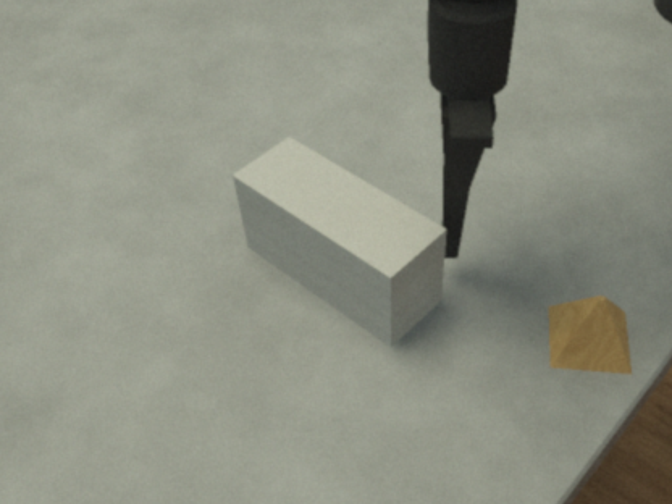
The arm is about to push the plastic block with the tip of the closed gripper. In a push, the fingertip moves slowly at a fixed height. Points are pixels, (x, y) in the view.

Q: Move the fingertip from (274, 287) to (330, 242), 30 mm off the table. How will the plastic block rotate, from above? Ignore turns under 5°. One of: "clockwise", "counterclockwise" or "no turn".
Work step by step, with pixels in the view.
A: In the view, it goes mostly right.
The center of mass is at (338, 239).
The push's line passes through the center of mass.
Pushing right, through the center of mass, slides it with almost no turn.
Answer: no turn
